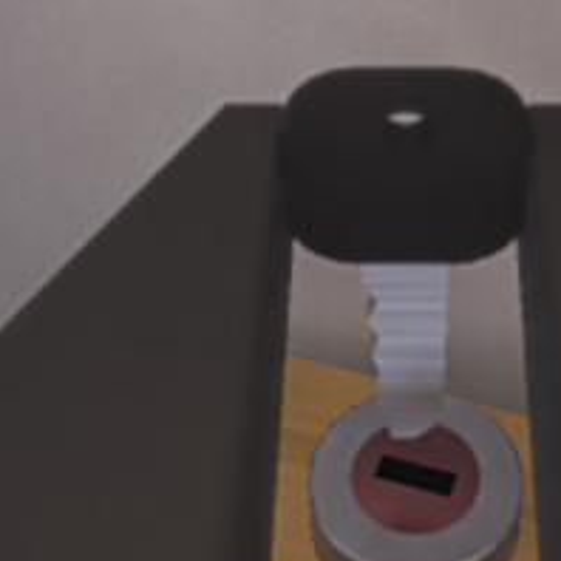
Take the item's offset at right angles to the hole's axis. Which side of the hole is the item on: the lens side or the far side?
the lens side

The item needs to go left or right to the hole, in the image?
Right

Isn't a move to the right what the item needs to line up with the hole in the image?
Yes

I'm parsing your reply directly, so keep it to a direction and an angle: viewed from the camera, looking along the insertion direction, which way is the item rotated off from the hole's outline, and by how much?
counterclockwise 17°

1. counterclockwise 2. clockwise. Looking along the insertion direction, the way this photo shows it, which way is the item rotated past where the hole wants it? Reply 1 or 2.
1

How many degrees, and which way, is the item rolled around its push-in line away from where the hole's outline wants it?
17° counterclockwise.
